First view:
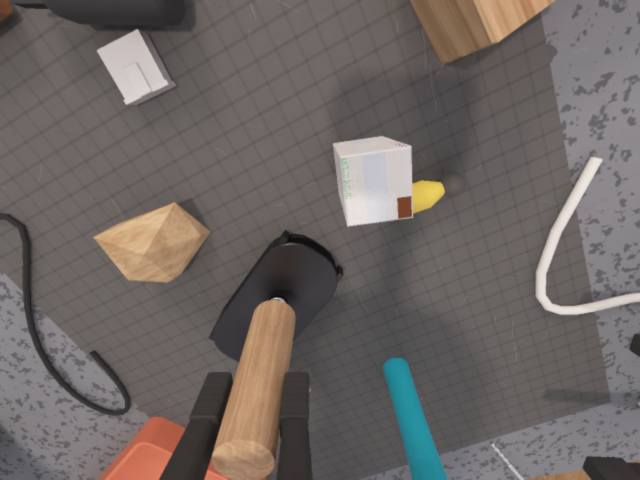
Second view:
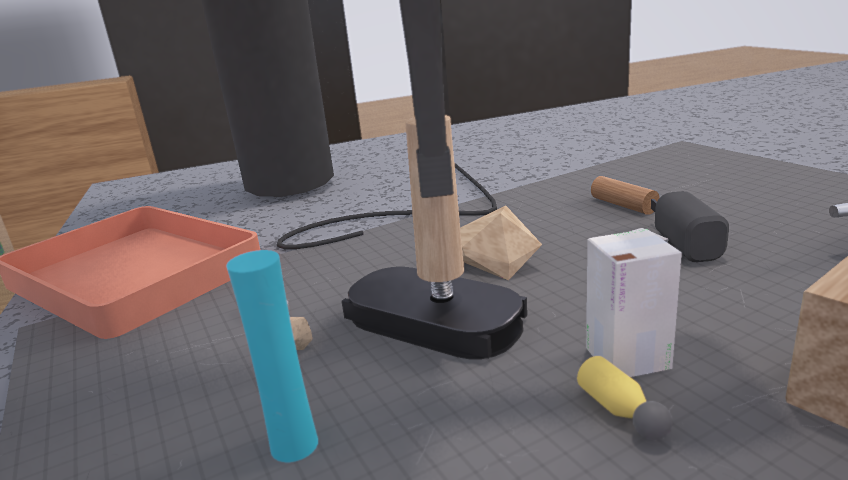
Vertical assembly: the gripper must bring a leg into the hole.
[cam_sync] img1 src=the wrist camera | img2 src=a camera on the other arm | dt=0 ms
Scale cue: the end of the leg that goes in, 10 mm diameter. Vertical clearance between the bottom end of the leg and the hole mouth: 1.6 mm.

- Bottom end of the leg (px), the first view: (277, 304)
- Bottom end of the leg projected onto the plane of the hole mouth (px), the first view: (277, 303)
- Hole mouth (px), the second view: (441, 297)
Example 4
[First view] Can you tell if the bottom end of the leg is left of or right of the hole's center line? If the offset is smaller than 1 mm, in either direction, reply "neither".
neither
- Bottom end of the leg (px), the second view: (442, 294)
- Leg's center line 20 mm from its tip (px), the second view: (439, 255)
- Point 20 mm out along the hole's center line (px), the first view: (272, 327)
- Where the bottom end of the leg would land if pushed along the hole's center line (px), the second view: (442, 297)
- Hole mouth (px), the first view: (277, 303)
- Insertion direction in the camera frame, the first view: [0.00, -0.38, 0.93]
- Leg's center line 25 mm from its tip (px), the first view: (270, 334)
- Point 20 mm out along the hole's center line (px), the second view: (438, 258)
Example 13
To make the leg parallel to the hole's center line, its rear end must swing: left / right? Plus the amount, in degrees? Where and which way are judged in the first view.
0°
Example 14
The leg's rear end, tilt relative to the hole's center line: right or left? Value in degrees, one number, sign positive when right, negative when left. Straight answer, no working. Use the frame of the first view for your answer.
0
